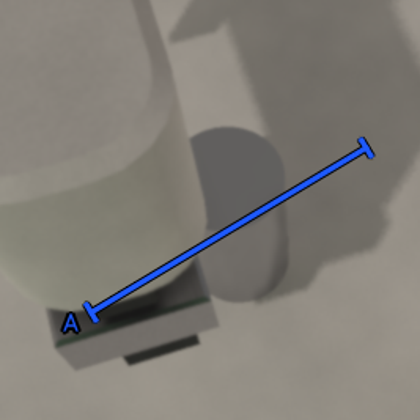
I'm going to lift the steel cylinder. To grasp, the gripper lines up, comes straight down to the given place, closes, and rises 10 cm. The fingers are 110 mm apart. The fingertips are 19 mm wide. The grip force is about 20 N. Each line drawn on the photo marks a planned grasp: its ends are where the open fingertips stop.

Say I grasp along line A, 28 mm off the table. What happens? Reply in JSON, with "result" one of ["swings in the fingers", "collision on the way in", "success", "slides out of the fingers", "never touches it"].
{"result": "success"}
